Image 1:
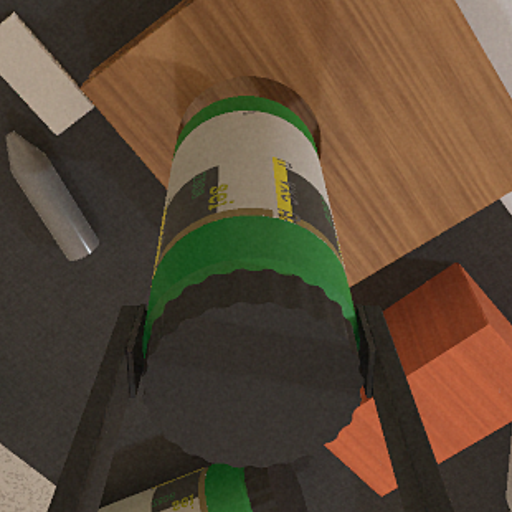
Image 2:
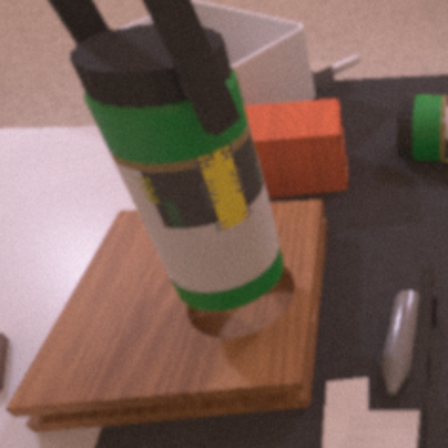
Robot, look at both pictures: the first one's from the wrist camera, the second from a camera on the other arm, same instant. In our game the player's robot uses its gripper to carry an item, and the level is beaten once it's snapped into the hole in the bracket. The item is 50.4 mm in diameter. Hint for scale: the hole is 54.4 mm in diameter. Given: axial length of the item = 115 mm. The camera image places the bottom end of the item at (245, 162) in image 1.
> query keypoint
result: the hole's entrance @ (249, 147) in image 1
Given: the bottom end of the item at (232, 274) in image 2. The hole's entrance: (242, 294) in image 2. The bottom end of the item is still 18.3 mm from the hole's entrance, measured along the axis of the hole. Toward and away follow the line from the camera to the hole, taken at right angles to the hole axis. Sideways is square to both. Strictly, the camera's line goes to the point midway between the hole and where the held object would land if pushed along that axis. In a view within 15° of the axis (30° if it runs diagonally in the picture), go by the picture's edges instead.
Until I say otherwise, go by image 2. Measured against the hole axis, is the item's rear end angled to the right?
yes

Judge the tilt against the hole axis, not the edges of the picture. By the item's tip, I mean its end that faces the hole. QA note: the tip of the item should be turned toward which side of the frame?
Right

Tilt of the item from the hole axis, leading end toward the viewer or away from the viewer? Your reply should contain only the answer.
toward

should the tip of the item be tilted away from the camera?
yes

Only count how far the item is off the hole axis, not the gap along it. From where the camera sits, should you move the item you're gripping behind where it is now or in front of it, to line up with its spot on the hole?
Behind

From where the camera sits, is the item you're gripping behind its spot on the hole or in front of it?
In front
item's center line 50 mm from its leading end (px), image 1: (247, 235)
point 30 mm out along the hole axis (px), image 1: (249, 179)
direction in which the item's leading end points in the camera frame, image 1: [-0.02, -0.52, 0.86]
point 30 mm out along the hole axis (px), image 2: (226, 255)
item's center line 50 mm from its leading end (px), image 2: (203, 195)
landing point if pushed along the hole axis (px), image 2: (241, 297)
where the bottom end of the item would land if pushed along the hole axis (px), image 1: (245, 143)

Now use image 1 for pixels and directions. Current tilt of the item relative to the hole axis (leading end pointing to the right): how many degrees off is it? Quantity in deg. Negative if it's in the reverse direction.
-1

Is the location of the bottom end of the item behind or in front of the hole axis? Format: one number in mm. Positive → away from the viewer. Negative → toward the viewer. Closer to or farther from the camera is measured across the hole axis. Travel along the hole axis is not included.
-1.6

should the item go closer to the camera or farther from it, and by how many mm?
farther from the camera, 1.6 mm
